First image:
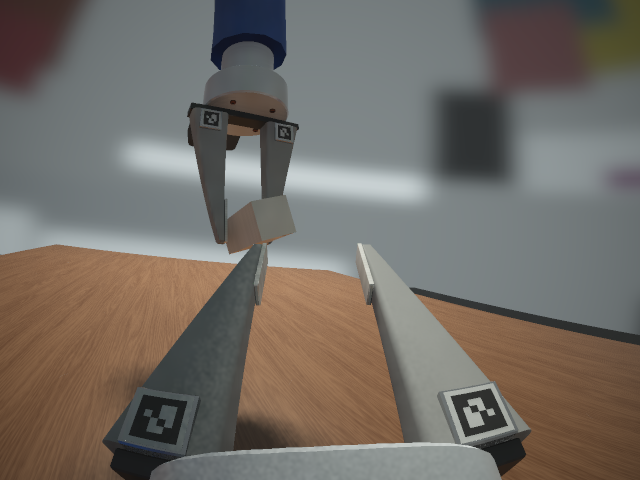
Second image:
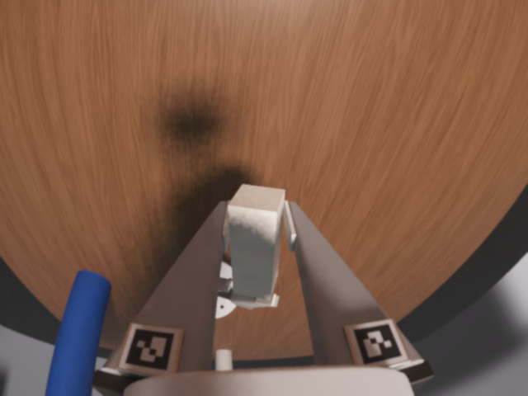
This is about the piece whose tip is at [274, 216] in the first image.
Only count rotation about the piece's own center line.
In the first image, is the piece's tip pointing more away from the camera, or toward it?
Toward
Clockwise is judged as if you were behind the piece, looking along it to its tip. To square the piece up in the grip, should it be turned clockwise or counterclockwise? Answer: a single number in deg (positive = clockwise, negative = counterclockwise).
-15
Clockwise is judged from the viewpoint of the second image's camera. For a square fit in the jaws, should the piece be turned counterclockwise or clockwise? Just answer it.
Counterclockwise
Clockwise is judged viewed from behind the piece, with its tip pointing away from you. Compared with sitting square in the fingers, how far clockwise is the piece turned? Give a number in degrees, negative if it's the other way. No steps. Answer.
15
